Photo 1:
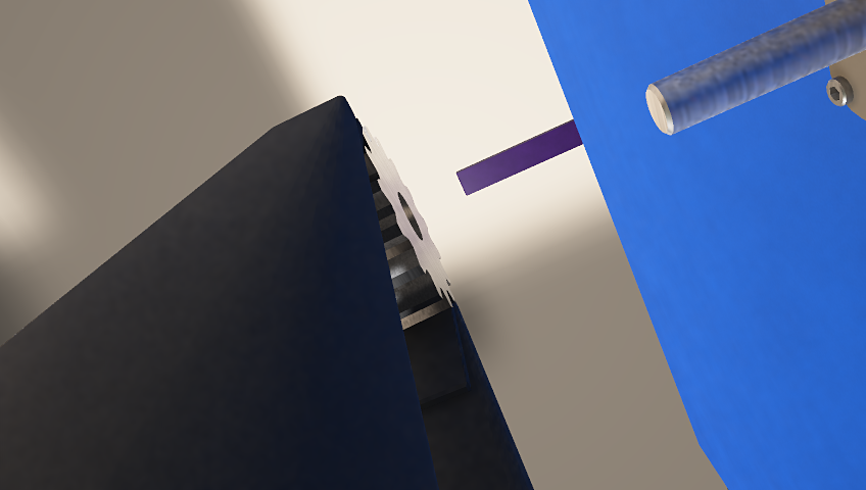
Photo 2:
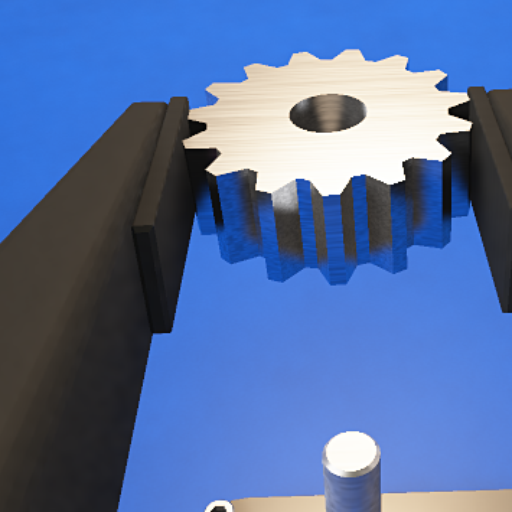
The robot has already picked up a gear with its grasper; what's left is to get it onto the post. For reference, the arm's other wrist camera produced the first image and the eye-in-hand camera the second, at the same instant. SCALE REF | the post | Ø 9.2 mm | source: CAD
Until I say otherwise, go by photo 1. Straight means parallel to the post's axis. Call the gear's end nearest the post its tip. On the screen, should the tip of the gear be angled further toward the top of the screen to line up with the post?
No
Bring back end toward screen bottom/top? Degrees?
Toward screen top, 2.5°
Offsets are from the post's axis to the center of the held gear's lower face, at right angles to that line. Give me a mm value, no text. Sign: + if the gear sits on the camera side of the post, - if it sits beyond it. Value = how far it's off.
-3
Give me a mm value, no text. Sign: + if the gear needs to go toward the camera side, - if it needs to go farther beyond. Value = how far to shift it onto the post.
3
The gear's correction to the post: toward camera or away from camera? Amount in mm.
Toward camera, 3 mm.
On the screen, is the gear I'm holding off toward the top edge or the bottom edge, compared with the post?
top
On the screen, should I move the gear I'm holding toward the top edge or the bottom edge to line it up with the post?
bottom
